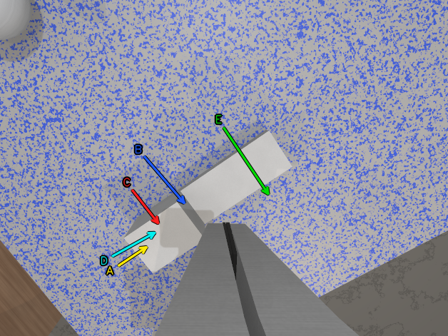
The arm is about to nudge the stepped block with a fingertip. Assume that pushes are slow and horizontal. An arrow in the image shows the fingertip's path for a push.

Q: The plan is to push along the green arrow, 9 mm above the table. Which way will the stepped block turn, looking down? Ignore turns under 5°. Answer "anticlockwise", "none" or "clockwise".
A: clockwise
